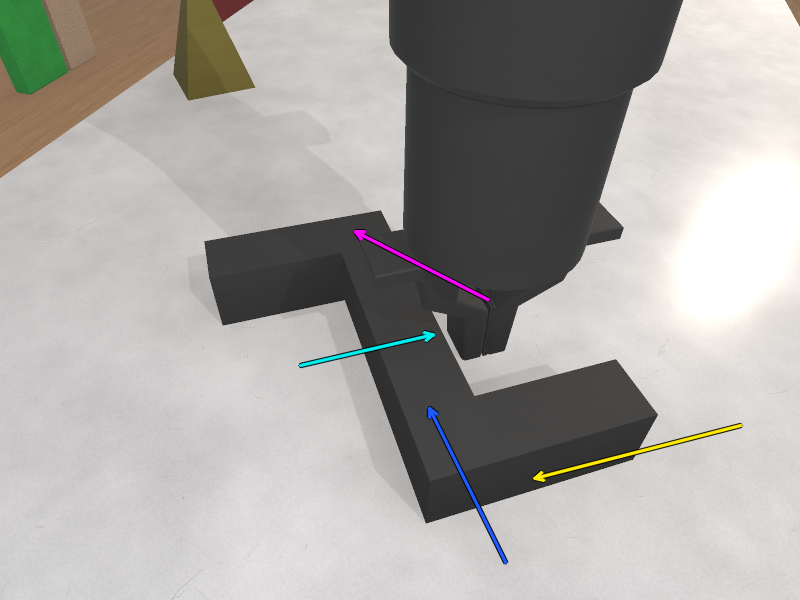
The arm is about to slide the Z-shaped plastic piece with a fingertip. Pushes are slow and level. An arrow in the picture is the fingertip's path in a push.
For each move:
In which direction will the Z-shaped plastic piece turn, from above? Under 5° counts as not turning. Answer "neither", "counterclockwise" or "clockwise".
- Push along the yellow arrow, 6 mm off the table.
clockwise
